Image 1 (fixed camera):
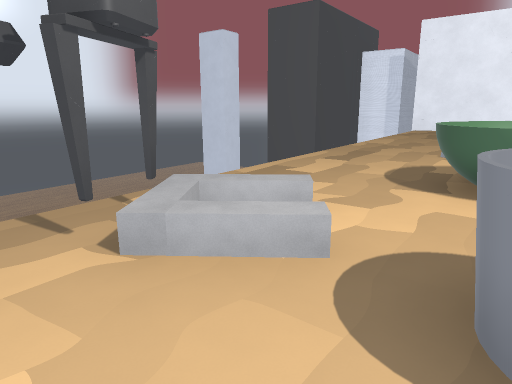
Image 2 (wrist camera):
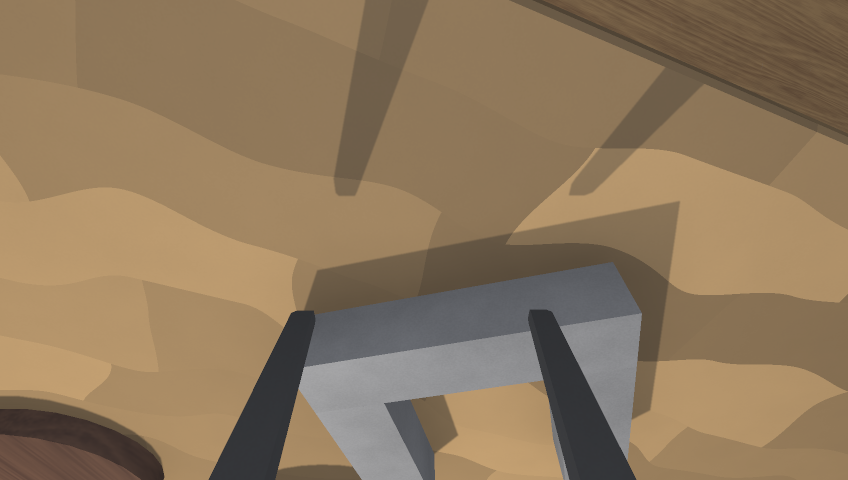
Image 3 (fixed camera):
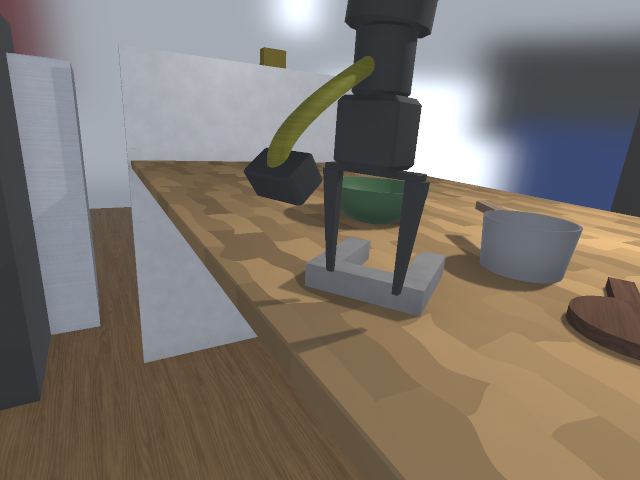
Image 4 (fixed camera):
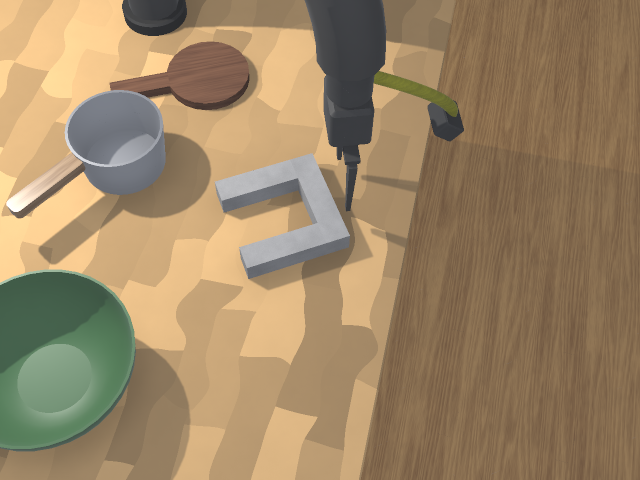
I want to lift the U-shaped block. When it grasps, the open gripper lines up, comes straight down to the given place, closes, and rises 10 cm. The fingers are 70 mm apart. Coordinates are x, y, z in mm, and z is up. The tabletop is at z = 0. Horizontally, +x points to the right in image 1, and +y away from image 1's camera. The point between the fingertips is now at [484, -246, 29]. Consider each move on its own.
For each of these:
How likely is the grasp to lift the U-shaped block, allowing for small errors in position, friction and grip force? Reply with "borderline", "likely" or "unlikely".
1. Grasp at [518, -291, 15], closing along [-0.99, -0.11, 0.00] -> unlikely
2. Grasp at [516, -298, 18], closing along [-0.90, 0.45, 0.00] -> unlikely
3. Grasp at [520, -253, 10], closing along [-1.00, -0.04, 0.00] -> likely
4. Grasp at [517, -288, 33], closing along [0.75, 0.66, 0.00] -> unlikely
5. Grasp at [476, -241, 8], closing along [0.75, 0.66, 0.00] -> unlikely
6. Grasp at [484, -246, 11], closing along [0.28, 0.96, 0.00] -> unlikely
